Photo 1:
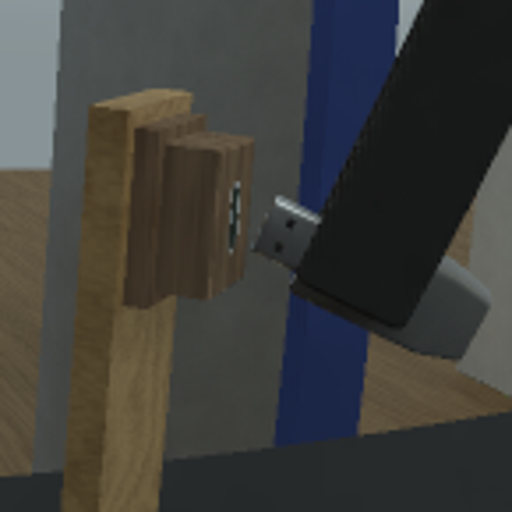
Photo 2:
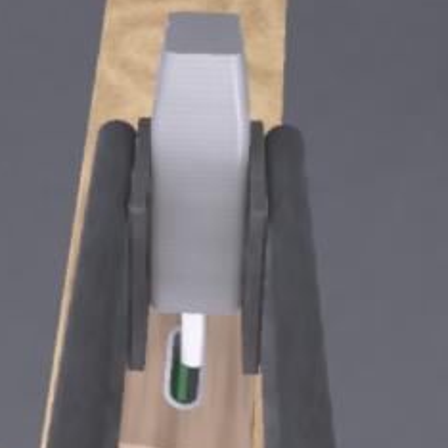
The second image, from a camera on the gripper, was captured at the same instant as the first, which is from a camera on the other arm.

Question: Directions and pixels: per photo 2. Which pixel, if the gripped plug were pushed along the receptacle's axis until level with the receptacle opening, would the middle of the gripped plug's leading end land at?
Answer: [185, 365]
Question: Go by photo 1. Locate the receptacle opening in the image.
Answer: [233, 217]
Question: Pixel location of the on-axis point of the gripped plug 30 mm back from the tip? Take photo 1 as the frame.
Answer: [463, 320]
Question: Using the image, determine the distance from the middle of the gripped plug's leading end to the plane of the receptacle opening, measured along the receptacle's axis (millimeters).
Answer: 4.1 mm
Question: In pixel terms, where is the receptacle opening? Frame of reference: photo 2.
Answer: [185, 366]
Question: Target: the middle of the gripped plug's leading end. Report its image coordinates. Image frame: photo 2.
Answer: [194, 343]
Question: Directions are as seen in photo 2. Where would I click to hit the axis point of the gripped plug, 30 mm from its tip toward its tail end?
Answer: [203, 52]
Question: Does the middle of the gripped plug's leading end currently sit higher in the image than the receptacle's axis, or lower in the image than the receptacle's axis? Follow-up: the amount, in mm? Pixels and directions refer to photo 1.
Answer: lower, 0.1 mm
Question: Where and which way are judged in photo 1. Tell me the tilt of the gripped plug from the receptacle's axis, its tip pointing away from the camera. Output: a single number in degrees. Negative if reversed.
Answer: -17.2
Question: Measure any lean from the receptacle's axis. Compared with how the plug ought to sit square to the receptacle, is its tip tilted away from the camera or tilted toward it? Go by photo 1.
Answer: Toward it
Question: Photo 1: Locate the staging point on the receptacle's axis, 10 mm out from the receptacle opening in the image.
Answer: [305, 227]
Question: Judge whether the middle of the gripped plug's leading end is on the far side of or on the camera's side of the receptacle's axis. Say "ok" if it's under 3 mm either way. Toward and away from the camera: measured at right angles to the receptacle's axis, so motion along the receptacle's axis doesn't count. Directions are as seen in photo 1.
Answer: ok
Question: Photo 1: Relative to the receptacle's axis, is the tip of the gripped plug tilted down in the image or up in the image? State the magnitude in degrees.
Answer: up, 18.1 degrees
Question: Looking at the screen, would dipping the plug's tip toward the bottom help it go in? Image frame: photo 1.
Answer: Yes
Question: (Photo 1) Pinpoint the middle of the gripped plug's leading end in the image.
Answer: [263, 222]
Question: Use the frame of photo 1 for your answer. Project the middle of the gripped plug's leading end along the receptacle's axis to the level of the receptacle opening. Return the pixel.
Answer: [234, 218]
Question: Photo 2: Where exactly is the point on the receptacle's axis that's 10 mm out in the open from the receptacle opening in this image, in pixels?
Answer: [208, 309]
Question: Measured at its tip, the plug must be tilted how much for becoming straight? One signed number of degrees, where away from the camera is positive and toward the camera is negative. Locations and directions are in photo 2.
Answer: +18.3°
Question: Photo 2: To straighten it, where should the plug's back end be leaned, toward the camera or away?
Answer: It should be leaned toward the camera.
